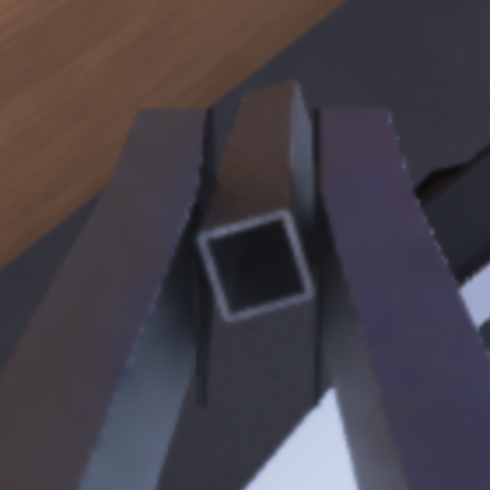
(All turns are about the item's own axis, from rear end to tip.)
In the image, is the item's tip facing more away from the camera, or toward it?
away

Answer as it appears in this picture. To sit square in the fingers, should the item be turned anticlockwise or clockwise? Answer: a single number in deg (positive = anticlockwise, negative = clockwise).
-16.8
